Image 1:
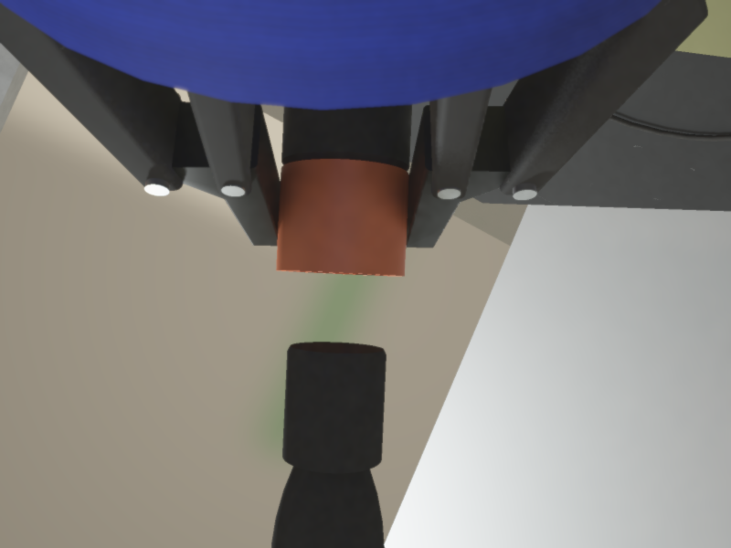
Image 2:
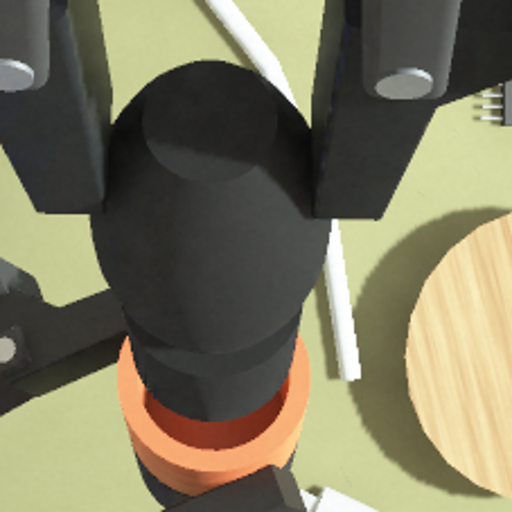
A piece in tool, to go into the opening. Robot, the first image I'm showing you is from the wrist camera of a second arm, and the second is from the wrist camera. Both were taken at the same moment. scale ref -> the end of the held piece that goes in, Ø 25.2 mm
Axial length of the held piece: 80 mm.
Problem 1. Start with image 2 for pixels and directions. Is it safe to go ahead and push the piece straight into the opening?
Yes. It's lined up and straight, so guide it straight in.
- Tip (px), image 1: (337, 347)
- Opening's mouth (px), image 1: (340, 273)
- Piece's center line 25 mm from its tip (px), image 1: (332, 445)
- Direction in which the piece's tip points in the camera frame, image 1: [0.05, -1.00, 0.01]
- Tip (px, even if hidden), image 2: (213, 344)
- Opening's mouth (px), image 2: (213, 376)
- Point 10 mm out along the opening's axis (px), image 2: (213, 359)
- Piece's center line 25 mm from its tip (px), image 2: (212, 293)
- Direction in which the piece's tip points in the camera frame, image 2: [-0.02, 0.29, 0.96]
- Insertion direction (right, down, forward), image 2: [-0.02, 0.29, 0.96]
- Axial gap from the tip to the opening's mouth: 18.8 mm
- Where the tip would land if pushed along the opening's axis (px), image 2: (213, 376)
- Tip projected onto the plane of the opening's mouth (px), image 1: (340, 273)
